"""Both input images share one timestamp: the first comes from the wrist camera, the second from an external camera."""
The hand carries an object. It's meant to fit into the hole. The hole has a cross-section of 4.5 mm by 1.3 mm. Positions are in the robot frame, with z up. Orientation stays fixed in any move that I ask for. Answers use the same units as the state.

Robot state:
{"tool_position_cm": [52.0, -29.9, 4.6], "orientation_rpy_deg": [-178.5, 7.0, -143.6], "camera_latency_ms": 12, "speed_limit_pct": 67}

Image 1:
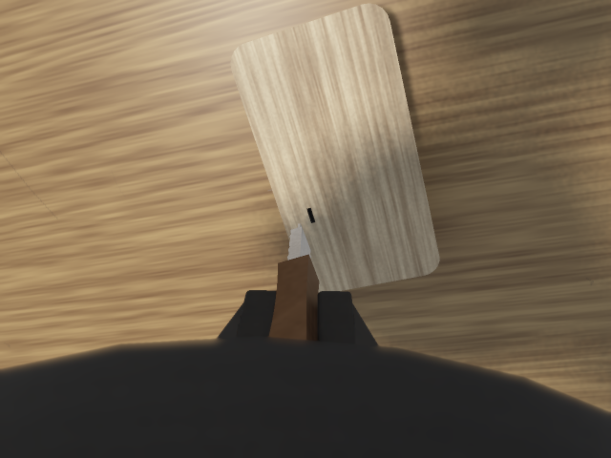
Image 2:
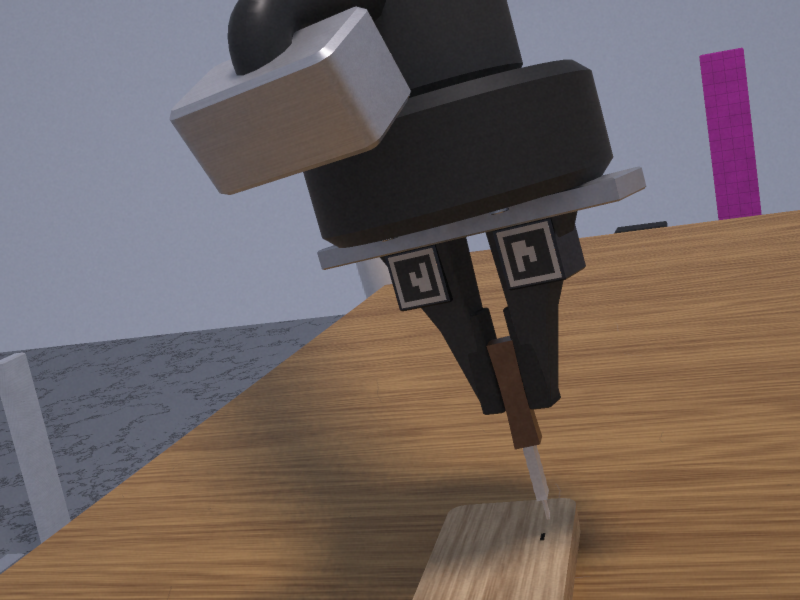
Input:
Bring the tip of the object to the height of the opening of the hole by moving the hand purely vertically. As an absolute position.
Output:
[52.0, -29.9, 4.1]
